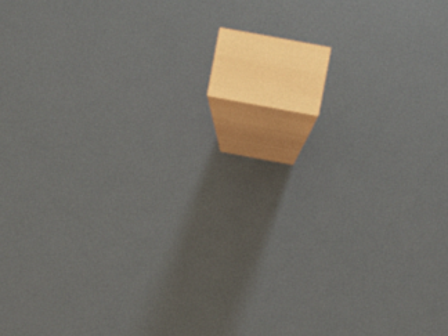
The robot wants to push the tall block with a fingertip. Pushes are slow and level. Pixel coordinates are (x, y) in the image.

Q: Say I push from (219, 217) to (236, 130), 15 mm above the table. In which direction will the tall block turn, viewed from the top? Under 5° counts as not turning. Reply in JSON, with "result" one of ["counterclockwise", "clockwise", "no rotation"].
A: {"result": "clockwise"}
